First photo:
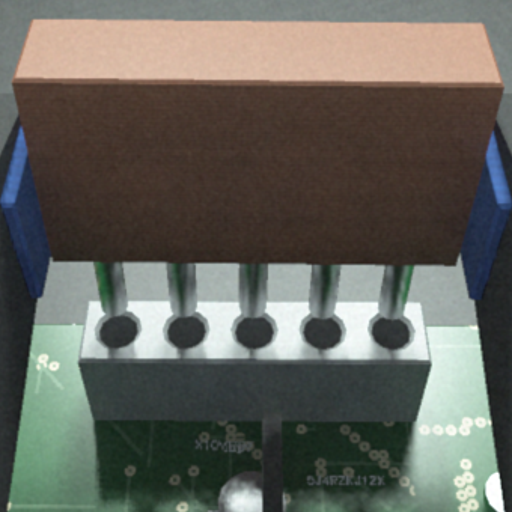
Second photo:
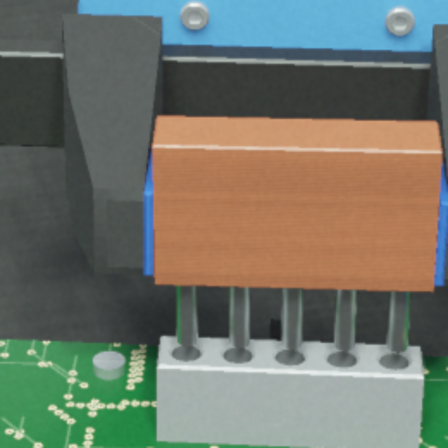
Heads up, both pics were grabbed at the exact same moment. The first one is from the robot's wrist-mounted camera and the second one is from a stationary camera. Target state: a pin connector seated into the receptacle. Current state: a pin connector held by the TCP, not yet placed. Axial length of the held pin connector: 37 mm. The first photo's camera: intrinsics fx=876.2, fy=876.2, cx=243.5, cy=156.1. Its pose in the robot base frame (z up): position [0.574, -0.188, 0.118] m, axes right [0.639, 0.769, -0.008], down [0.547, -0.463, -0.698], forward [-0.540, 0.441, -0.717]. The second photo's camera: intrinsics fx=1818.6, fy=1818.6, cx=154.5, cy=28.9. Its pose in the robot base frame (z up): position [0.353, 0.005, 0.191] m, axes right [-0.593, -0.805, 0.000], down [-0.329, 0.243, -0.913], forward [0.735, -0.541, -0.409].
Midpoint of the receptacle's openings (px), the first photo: [254, 329]
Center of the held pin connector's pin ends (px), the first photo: [252, 306]
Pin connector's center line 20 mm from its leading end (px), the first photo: [255, 186]
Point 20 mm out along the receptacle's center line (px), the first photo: [254, 219]
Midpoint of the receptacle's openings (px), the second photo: [290, 355]
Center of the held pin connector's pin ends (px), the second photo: [291, 343]
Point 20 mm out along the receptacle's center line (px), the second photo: [294, 243]
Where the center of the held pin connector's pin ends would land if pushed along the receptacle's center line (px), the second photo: [291, 359]
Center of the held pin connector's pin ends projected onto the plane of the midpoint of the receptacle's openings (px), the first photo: [252, 321]
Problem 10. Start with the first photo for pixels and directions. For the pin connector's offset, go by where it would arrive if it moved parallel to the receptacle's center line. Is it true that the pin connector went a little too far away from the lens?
Yes
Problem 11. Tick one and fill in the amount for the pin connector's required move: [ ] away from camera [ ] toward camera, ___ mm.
Toward camera, 1 mm
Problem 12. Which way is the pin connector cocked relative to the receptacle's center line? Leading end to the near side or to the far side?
Near side
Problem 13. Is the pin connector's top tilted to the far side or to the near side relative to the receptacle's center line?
Far side
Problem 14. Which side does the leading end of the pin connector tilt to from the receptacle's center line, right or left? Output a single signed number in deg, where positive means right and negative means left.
-1
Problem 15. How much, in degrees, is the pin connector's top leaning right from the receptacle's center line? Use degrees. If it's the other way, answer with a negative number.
+1
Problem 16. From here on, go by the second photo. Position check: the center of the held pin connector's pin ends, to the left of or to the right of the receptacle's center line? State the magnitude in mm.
0 mm
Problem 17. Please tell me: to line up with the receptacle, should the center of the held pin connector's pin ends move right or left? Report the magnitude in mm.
0 mm
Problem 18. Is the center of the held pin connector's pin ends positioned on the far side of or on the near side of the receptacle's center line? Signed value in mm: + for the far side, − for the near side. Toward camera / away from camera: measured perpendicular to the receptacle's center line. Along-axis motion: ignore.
-1
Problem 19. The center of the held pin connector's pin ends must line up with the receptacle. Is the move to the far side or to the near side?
Far side
